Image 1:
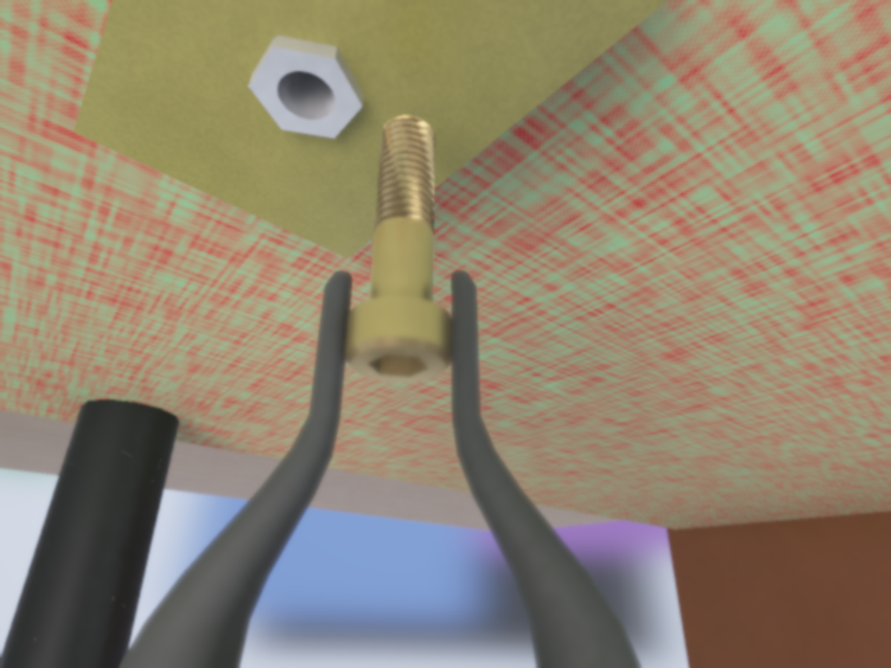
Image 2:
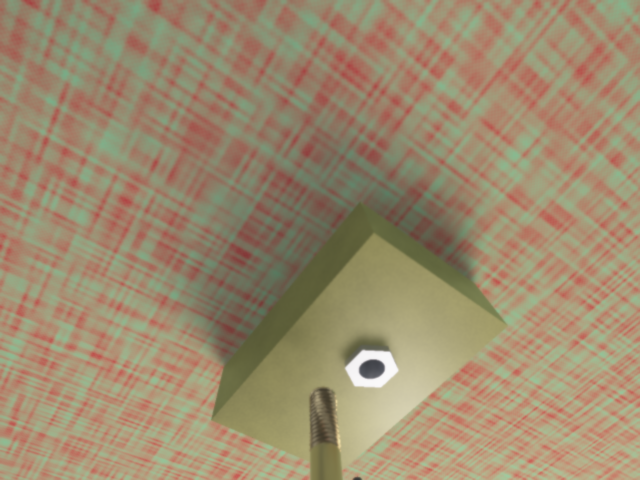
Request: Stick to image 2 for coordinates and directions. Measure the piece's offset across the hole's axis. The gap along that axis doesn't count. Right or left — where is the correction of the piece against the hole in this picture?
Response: Right
